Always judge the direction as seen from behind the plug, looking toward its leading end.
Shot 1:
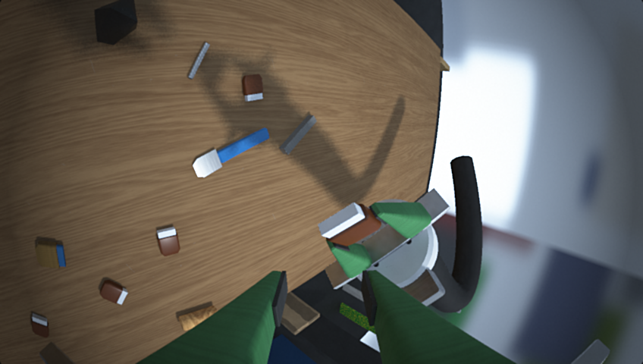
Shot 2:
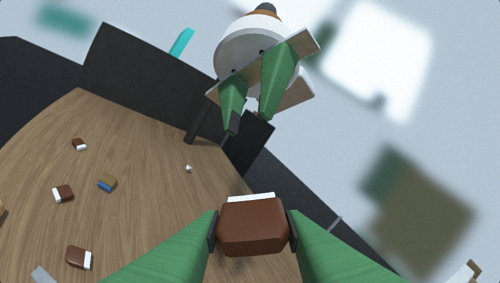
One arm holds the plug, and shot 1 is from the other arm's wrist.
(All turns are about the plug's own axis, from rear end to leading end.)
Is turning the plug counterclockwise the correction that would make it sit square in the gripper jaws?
No
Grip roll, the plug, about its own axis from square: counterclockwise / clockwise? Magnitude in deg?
Counterclockwise, 7°
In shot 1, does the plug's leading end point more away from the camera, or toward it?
Toward
